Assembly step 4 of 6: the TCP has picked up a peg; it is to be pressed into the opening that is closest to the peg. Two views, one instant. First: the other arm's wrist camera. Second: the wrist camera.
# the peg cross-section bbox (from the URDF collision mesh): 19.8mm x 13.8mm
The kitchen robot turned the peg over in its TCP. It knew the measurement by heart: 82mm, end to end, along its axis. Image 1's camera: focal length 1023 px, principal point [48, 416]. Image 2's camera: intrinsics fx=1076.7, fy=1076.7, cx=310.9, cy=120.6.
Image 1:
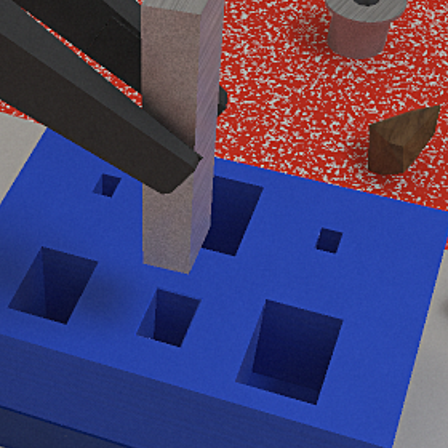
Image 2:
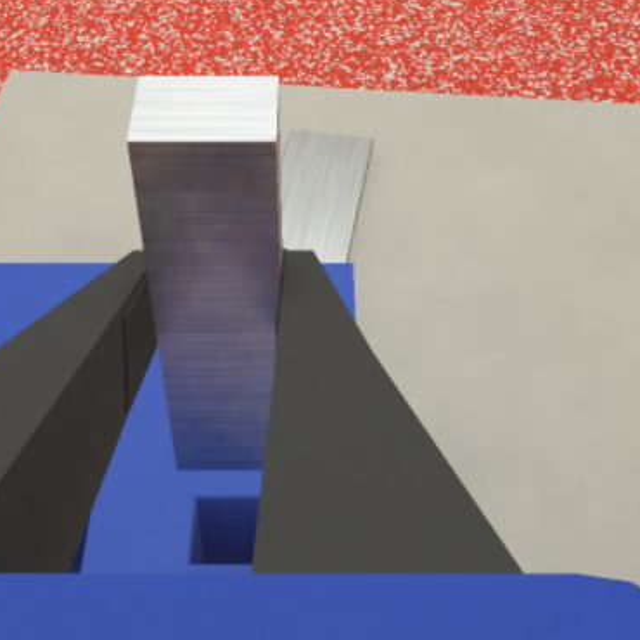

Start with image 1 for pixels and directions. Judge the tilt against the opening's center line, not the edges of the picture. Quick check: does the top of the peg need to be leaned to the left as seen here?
No.
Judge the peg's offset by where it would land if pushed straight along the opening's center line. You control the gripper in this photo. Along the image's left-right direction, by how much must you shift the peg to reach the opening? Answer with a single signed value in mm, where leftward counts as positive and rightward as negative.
+0.7 mm
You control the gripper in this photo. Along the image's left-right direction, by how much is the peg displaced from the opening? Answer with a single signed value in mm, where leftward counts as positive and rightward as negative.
-0.7 mm
